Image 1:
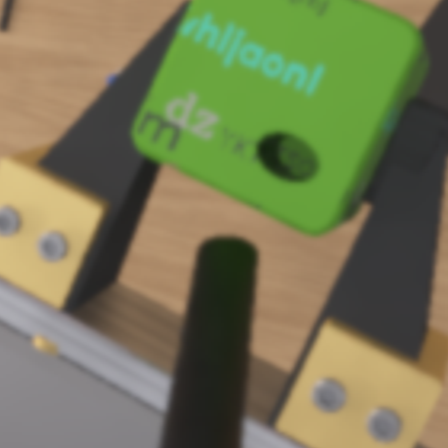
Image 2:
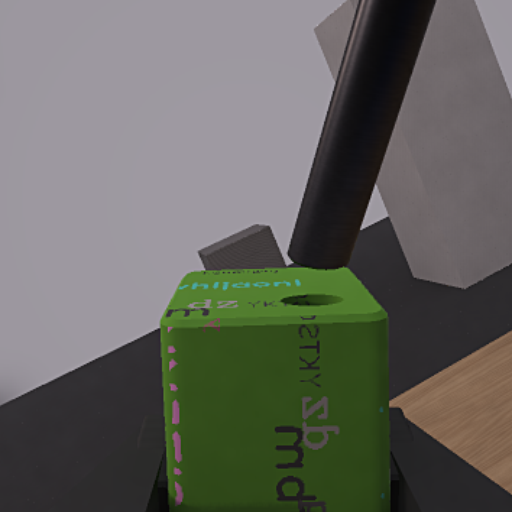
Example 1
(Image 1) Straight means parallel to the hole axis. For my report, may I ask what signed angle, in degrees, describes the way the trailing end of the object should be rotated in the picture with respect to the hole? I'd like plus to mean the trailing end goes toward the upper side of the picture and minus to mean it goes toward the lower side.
+22°
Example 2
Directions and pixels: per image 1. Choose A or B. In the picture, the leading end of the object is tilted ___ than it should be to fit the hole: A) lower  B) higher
B
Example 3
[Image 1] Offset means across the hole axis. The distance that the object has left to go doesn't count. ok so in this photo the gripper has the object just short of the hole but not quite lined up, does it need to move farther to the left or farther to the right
farther to the right
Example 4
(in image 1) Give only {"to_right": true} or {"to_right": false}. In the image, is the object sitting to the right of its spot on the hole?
{"to_right": false}
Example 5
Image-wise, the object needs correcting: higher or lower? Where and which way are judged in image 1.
Higher
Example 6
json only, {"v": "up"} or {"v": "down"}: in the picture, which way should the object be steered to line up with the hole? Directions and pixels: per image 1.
{"v": "up"}
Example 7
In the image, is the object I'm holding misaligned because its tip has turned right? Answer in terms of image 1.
No
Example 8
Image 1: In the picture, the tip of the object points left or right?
left
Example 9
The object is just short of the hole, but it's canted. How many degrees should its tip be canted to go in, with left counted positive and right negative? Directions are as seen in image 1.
-6°
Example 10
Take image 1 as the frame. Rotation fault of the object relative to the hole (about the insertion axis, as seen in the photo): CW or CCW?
CCW
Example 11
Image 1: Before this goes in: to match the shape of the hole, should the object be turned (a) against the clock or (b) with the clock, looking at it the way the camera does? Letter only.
b
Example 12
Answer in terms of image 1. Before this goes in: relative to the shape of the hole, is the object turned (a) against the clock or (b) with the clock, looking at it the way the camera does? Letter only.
a
